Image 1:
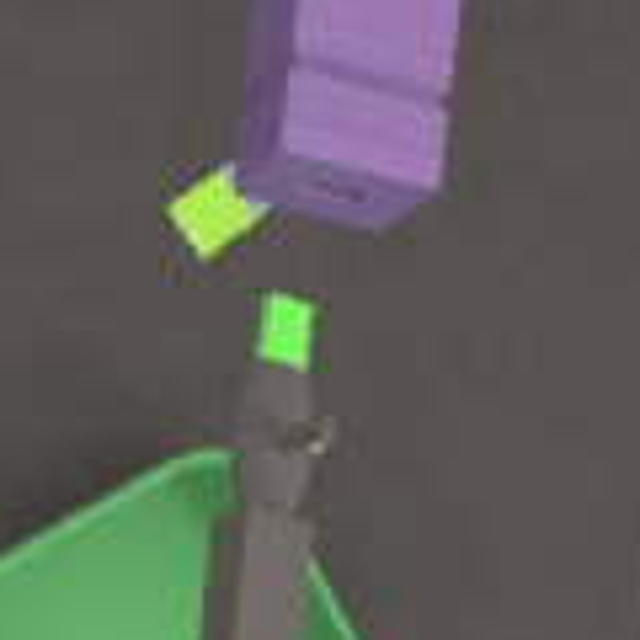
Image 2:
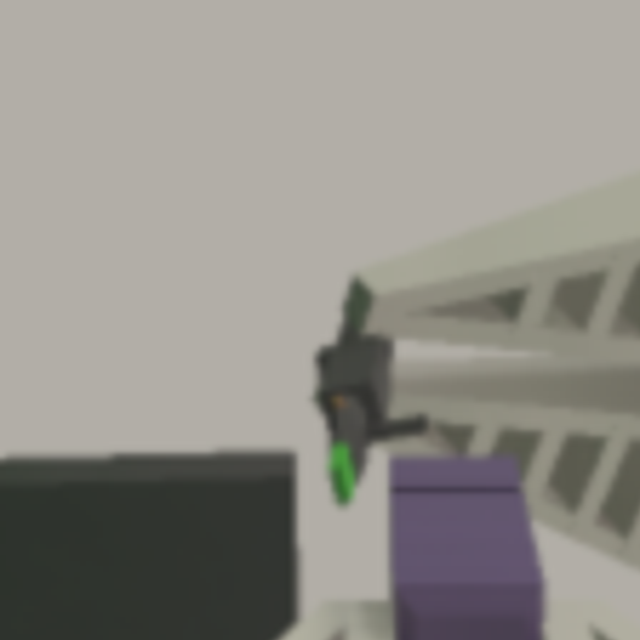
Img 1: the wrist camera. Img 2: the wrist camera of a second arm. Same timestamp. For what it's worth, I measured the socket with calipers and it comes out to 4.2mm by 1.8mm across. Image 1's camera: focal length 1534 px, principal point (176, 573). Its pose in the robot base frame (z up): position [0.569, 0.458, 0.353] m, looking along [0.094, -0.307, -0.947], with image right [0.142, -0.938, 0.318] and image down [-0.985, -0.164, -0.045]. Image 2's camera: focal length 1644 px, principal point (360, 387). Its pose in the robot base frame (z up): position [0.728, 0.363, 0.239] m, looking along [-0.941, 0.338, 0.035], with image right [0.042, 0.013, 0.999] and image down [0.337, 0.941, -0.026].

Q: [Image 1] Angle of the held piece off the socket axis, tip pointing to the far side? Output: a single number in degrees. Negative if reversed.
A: 4
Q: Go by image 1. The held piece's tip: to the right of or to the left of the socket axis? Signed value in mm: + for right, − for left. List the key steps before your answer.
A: Tip at (288, 302), socket at (332, 192)
Gap along the axis ≈ 5.8 mm
Pushed straight in, it lands at (297, 231)
Its miss has a component of 29.8 px left
Scale that way ≈ 13.08 px/mm
Offset = 29.8 / 13.08 = 2.3 mm
Final answer: -2.3
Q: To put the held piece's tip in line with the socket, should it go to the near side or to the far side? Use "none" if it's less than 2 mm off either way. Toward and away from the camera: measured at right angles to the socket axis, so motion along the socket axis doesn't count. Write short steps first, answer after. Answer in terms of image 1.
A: Image 1: tip at (288, 302), socket at (332, 192)
Image 2: tip at (339, 487), socket at (450, 527)
Let g be the gap along the axis, d the offset away from image 1's camera, and s the offset to the right in image 1
s ≈ -2.3 mm
In image 1 it looks 8.7 mm out along the axis: 0.93 g + 0.38 d = 8.7
In image 2 it looks -8.7 mm across the axis (right is positive): -0.88 d + 0.47 s = -8.7
Solving: g = 5.8 mm, d = 8.7 mm
Final answer: near side
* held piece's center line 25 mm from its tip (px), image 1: (251, 611)
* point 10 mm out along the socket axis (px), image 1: (316, 323)
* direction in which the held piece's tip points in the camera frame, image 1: [0.13, -0.97, 0.19]
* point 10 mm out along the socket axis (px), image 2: (444, 478)
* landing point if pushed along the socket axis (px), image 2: (338, 516)
